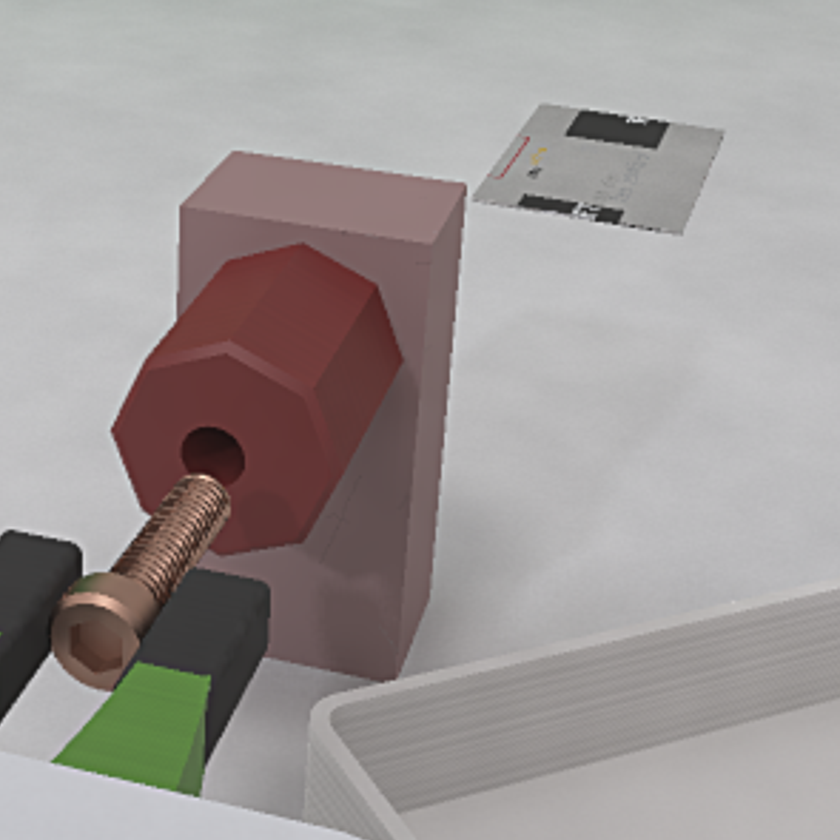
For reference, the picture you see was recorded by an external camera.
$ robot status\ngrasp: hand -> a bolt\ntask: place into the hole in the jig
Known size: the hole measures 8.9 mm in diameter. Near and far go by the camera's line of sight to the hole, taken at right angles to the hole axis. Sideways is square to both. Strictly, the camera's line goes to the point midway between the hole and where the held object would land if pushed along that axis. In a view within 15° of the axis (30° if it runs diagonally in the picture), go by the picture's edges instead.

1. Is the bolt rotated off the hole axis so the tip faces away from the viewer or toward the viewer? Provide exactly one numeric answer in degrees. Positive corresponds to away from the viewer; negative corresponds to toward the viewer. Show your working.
If it were straight, the bolt would be seen about 34° from end-on
It's seen about 36° from end-on
Its back end leans 36 - 34 = 2° away from the viewer, so its tip points toward the viewer
So: -2
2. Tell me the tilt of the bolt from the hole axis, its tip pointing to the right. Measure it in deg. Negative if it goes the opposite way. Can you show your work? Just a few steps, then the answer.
Tip at [202, 501]
30 mm back along its center line: [107, 630]
If it were straight, that would be at [116, 631]
The difference has a component of 8.0 px to the left
At about 9.14 px/mm, that's 8.0 / 9.14 = 0.9 mm
Its back end leans asin(0.9 / 30) = 2° that way, so its tip points to the right
So: 2
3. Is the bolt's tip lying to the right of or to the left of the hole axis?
right
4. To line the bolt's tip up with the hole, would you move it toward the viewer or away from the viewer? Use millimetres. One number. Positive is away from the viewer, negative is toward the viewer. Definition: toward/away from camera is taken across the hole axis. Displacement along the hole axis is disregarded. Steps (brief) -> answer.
Tip at [202, 501], hole at [212, 456]
Gap along the axis ≈ 14.6 mm
Pushed straight in, it lands at [237, 447]
Its miss has a component of 21.6 px toward the viewer
Scale that way ≈ 6.46 px/mm
Offset = 21.6 / 6.46 = 3.3 mm
So: 3.3
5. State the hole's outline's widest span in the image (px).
68
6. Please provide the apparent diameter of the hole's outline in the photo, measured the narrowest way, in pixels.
57
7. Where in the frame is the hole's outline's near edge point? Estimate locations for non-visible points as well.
[228, 432]
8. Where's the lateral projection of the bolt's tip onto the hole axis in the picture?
[176, 510]
